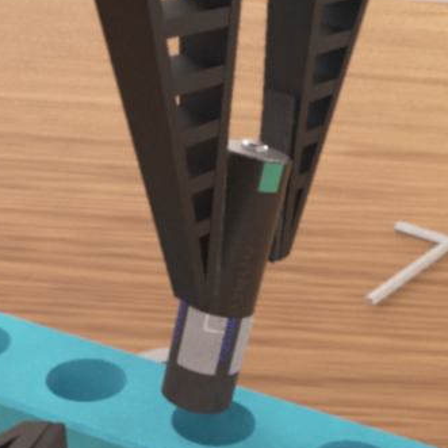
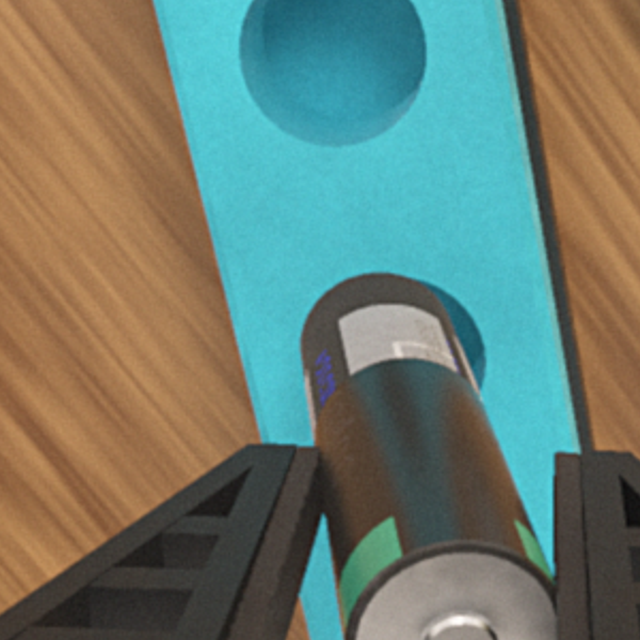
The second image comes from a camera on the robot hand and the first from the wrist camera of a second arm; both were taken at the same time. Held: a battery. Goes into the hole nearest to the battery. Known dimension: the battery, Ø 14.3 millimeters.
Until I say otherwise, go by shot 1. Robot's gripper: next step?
Tilt the battery's back end 9° to the left and 8° toward the viewer, pivoting on its leading end. Move the battery 0.38 cm to the right. Then push it straight in.
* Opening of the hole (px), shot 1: x=213, y=420
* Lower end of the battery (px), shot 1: x=195, y=397
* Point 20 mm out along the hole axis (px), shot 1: x=219, y=334
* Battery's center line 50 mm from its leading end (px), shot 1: x=253, y=149
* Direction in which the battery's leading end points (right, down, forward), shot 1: [-0.22, 0.89, 0.41]
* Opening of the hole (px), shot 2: x=397, y=361
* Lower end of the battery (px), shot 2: x=376, y=342
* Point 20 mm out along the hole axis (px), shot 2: x=377, y=443
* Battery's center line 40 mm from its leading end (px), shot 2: x=435, y=561
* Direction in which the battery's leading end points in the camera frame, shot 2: [-0.10, -0.39, 0.92]
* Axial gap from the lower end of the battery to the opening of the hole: 0.48 cm
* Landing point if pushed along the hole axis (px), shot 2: x=381, y=326
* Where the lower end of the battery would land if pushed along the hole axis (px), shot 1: x=194, y=417

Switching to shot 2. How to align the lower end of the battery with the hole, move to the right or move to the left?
Right

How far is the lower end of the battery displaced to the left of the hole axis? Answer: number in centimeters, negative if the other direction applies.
0.24
